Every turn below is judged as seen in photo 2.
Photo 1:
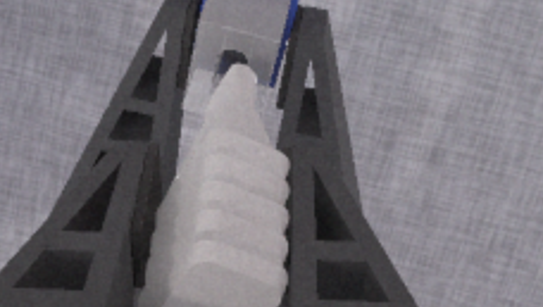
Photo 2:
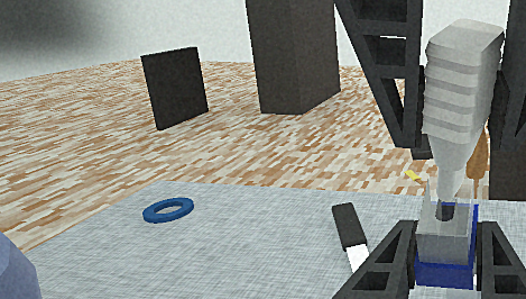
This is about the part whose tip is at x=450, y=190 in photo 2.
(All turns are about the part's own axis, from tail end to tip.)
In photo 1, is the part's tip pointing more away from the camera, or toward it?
away

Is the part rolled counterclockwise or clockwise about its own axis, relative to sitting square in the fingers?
clockwise
